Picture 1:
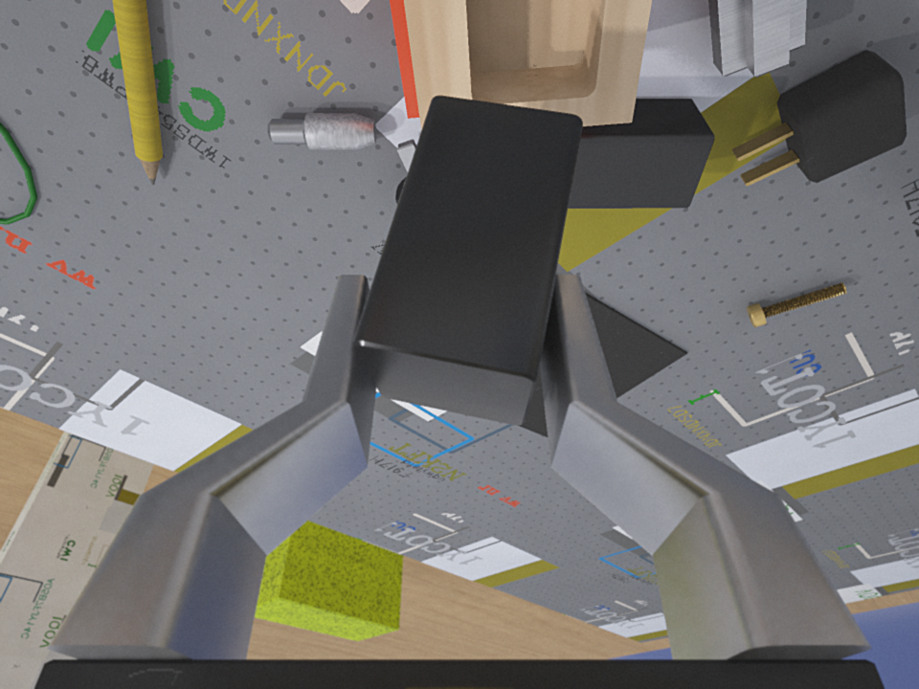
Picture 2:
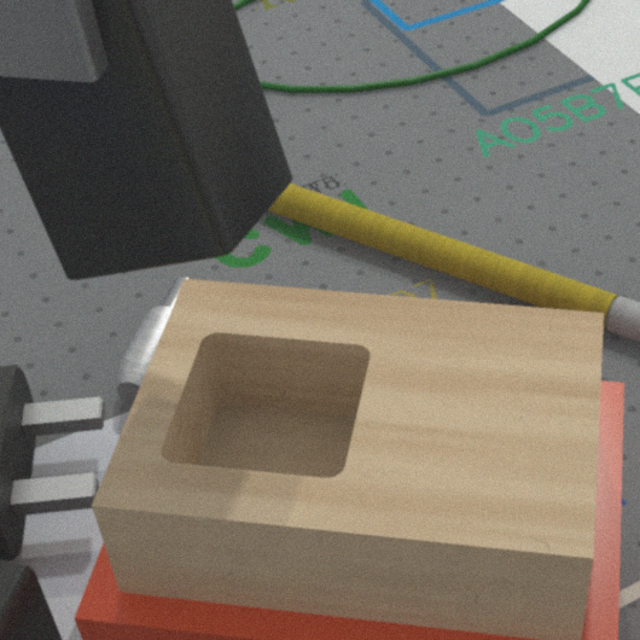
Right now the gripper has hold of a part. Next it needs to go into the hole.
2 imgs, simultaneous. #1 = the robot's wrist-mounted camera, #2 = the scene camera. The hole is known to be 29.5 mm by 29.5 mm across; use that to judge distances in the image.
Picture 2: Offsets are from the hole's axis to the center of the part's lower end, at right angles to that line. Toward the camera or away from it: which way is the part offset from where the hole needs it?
Away
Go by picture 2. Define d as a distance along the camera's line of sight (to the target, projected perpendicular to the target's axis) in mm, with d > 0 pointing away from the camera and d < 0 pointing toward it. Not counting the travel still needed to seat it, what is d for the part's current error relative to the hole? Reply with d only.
13
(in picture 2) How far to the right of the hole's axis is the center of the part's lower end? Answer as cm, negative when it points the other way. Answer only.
-0.9
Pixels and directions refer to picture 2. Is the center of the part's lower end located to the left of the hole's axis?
yes
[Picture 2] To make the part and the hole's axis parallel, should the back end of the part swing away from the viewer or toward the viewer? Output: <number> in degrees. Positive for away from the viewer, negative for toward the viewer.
-20.3
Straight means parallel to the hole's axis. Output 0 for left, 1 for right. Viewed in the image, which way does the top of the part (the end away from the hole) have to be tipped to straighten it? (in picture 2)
1
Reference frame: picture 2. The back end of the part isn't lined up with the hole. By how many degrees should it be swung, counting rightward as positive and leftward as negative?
+10.8°
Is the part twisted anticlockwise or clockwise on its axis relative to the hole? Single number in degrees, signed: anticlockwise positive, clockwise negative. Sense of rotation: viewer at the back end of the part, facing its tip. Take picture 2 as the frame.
-4.3
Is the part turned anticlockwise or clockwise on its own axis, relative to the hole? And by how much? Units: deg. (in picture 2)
4.3° clockwise
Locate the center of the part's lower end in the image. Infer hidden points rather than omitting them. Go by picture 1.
(503, 157)
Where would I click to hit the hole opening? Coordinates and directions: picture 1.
(534, 35)
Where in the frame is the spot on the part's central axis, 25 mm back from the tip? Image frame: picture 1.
(478, 260)
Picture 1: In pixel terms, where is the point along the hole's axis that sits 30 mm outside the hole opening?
(551, 98)
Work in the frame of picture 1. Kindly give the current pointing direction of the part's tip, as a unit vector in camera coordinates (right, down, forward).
[0.22, -0.90, 0.37]
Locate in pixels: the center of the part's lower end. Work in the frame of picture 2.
(184, 228)
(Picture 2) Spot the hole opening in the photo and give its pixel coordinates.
(269, 400)
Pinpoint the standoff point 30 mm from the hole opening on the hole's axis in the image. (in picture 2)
(249, 261)
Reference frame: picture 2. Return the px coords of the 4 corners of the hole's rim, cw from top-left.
(205, 331), (372, 345), (341, 479), (156, 461)
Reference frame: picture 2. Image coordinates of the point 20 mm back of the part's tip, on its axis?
(136, 106)
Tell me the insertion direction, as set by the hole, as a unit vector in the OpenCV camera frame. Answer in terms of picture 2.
[0.02, 0.71, 0.71]
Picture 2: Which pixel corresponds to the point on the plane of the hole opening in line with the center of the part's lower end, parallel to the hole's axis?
(208, 356)
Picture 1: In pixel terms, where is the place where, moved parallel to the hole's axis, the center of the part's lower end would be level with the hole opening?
(496, 95)
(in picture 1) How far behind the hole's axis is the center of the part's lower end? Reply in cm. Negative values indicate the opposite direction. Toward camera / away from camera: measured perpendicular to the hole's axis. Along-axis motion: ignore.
+1.1
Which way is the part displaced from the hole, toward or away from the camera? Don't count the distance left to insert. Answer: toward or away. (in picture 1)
away
